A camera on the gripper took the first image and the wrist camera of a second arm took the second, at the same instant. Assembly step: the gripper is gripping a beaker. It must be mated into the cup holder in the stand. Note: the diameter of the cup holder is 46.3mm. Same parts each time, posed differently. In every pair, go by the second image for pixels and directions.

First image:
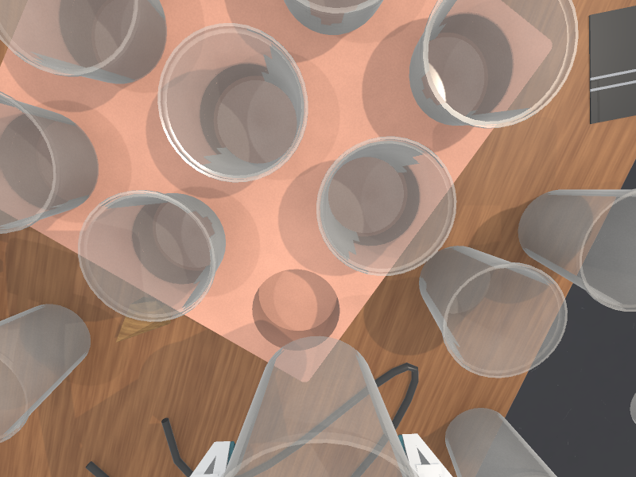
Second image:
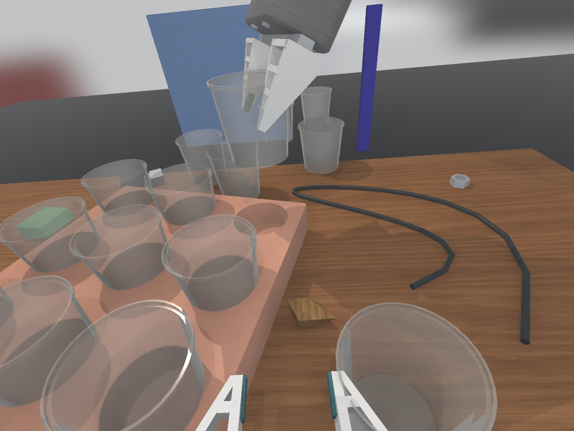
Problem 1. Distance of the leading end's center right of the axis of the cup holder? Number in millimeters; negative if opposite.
7.8
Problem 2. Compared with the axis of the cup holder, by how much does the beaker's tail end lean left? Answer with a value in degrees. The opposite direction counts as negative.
0
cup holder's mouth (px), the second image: (260, 217)

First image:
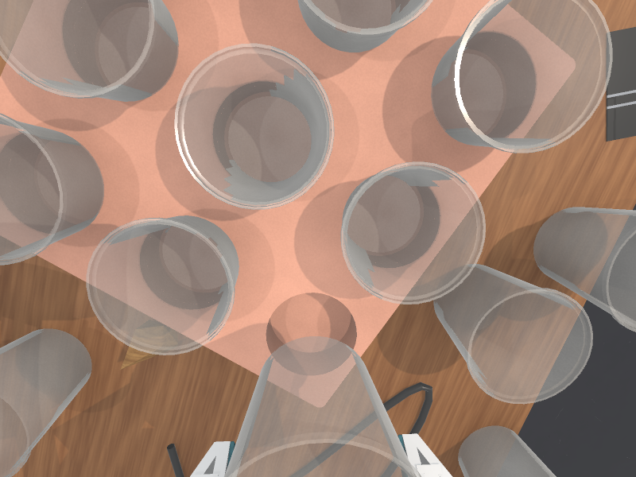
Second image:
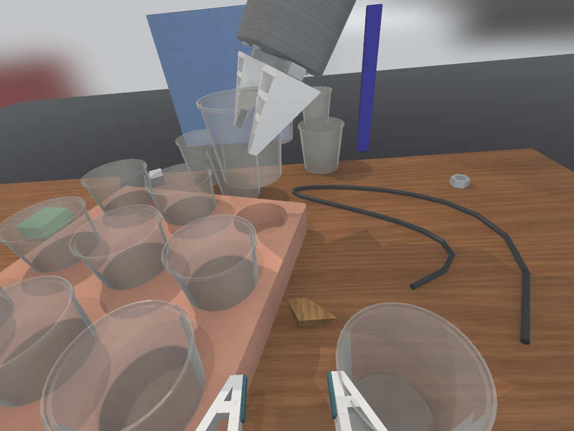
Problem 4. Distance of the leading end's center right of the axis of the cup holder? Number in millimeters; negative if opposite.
0.0
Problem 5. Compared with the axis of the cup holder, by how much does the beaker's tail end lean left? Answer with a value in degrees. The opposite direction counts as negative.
0
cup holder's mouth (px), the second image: (260, 217)

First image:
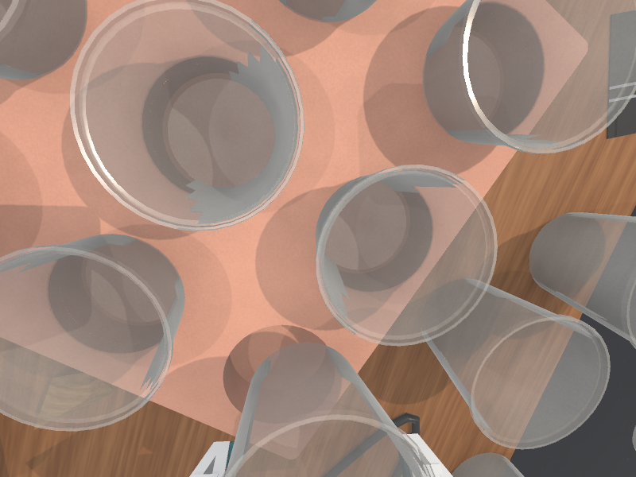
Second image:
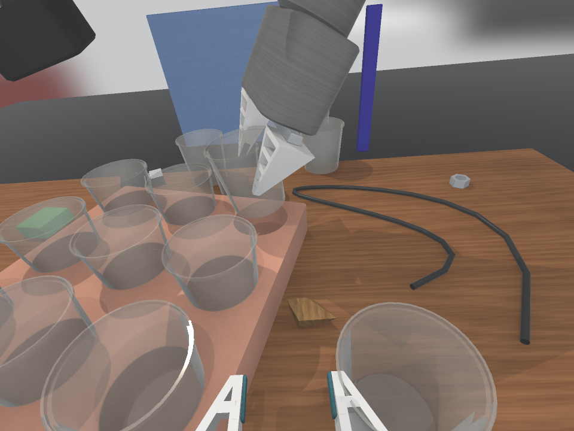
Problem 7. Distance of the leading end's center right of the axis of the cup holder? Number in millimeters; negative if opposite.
1.9
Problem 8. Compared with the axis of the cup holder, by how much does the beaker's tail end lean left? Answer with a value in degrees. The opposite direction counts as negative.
8
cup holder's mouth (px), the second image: (260, 217)

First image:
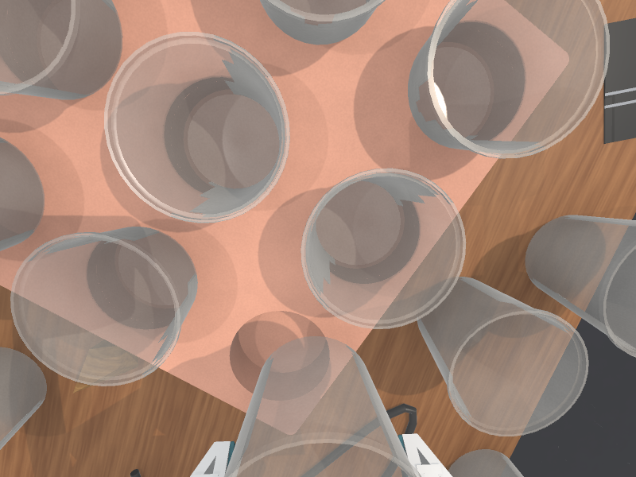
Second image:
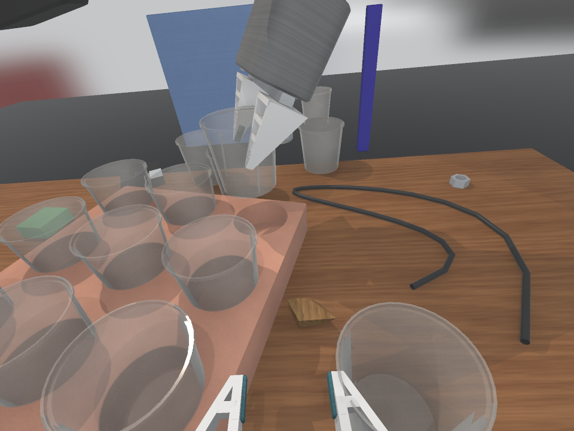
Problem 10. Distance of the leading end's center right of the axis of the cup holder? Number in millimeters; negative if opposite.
-3.6
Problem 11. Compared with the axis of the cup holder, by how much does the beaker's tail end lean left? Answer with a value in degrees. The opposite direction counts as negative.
0
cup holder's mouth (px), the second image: (260, 217)

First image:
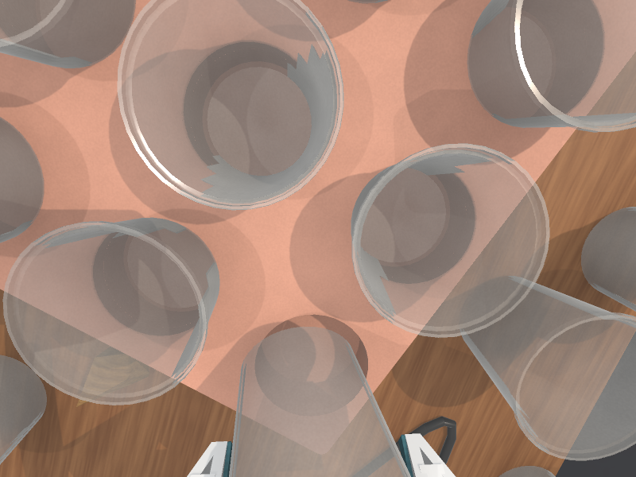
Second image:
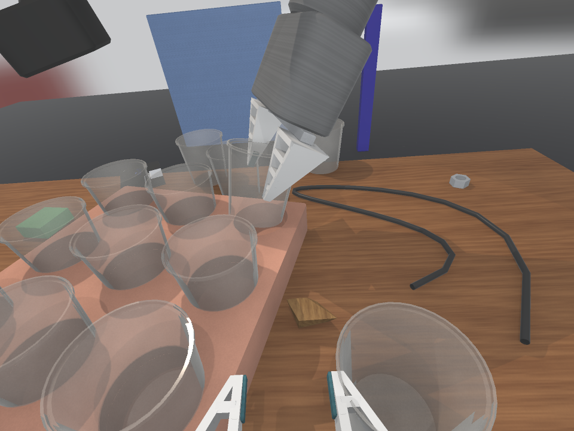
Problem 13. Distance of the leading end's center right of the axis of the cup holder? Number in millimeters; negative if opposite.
-3.5
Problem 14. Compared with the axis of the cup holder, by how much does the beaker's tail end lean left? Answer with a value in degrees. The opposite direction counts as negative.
-16
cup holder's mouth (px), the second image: (260, 217)
